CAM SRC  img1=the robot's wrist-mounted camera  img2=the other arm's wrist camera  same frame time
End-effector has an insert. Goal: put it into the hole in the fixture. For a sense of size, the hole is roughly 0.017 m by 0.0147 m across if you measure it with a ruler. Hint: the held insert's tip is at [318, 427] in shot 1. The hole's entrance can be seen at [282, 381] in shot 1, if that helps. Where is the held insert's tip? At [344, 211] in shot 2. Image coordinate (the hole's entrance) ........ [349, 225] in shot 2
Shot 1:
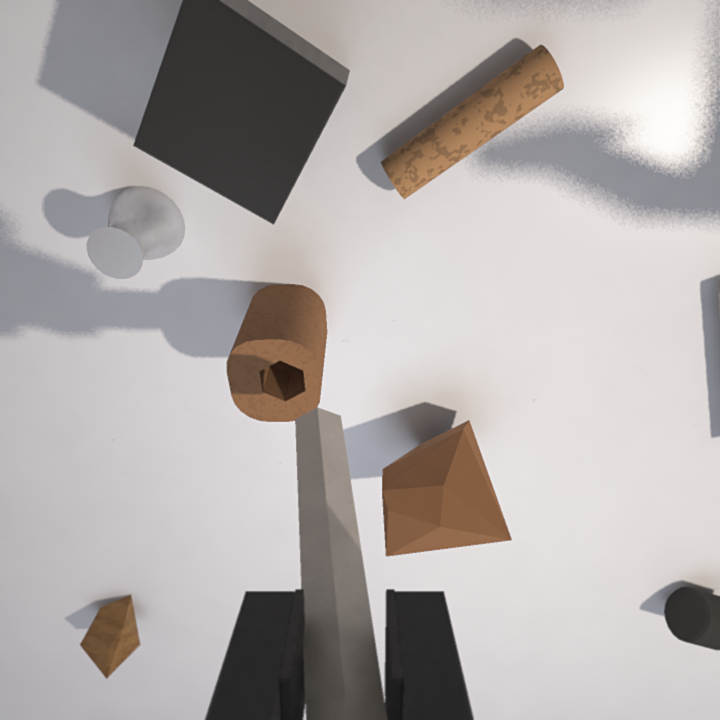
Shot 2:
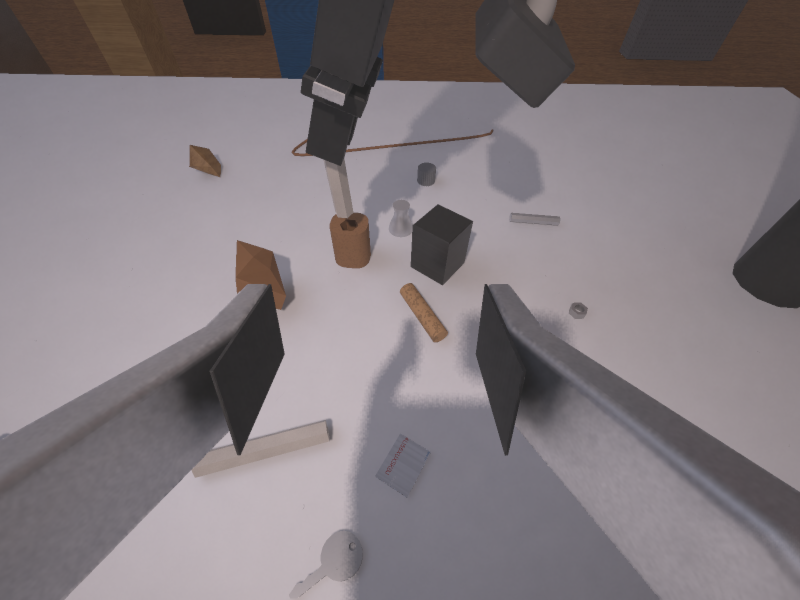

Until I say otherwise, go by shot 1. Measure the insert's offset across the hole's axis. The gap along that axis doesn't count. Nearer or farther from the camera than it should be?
nearer
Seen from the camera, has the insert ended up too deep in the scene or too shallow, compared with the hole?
Too shallow
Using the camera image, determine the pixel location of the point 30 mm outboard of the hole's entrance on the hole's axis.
[269, 441]
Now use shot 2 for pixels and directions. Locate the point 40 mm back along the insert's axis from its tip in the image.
[336, 171]
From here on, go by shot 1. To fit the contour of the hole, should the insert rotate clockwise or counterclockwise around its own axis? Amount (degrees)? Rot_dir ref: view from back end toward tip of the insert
Counterclockwise, 1°
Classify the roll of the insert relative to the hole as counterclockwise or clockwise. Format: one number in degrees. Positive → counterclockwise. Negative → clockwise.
-1
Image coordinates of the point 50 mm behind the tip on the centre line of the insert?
[333, 581]
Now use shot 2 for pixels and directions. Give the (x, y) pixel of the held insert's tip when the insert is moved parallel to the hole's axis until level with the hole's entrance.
[347, 235]
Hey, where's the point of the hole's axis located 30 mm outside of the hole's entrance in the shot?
[345, 196]
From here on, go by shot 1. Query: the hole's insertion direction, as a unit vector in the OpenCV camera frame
[0.00, -0.54, 0.84]
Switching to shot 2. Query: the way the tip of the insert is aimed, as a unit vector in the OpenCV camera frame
[0.01, 0.52, 0.86]
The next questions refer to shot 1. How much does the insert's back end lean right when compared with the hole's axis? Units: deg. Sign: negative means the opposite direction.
7
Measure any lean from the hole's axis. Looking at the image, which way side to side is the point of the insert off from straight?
Left
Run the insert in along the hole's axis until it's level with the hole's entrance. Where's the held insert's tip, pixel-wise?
[323, 377]
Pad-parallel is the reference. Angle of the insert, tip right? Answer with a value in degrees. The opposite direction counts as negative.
-7
